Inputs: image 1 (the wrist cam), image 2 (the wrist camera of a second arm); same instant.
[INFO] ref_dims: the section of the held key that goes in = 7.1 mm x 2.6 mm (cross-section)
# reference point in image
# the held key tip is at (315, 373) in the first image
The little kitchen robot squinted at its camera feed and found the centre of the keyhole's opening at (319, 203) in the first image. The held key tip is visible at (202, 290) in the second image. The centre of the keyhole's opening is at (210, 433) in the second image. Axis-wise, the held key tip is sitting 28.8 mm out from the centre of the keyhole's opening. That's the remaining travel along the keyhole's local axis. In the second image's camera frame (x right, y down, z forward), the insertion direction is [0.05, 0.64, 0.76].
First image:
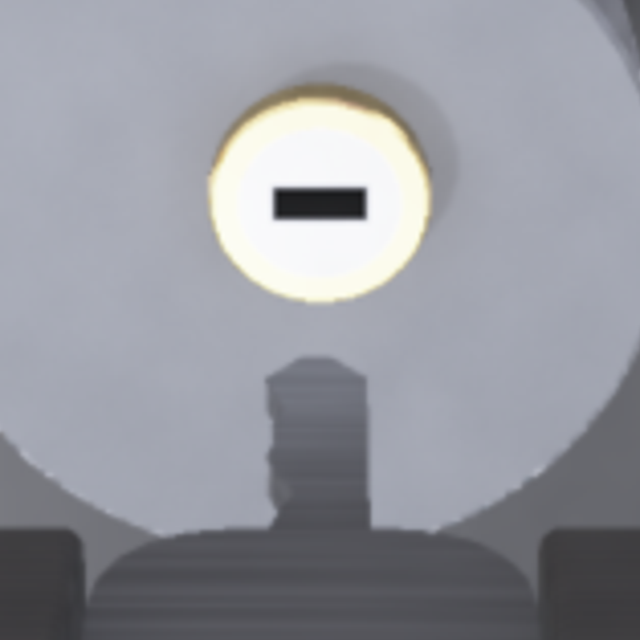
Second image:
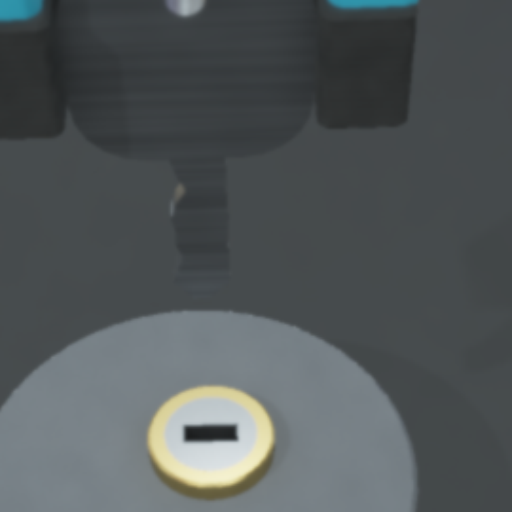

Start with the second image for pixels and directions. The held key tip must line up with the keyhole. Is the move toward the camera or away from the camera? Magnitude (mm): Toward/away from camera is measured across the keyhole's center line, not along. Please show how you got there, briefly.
The second image: tip at (202, 290), keyhole at (210, 433)
The first image: tip at (315, 373), keyhole at (319, 203)
Let g be the gap along the axis, d the offset away from the second image's camera, and s the offset to the right in the second image
s ≈ 0.0 mm
In the second image it looks 17.9 mm out along the axis: 0.61 g + 0.79 d = 17.9
In the first image it looks 11.8 mm out along the axis: 0.42 g - 0.91 d - 0.06 s = 11.8
Solving: g = 28.9 mm, d = 0.4 mm
Answer: Toward, 0.4 mm
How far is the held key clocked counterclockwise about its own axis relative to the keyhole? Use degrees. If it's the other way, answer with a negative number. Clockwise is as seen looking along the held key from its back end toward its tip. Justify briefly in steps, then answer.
Across its tip, its midline runs from (193, 290) to (210, 290)
Matched to the keyhole, that would run from (193, 290) to (210, 290)
So it's rolled about 0°
Answer: 0
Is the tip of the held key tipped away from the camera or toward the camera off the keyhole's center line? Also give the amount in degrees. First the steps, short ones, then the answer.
If it were straight, the held key would be seen about 44° from end-on
It's seen about 44° from end-on
Its back end leans 44 - 44 = 0°
Answer: 0 degrees
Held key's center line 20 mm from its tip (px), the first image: (313, 526)
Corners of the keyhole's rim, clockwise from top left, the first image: (271, 185), (368, 185), (368, 222), (271, 222)
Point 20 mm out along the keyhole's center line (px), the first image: (317, 319)
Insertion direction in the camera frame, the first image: [0.00, -0.33, 0.94]
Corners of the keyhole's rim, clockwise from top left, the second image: (183, 425), (238, 423), (238, 441), (183, 443)
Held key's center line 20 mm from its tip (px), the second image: (195, 169)
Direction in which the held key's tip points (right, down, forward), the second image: [0.04, 0.64, 0.76]
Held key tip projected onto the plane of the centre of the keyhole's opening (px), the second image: (210, 431)
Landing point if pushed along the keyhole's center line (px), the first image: (319, 200)
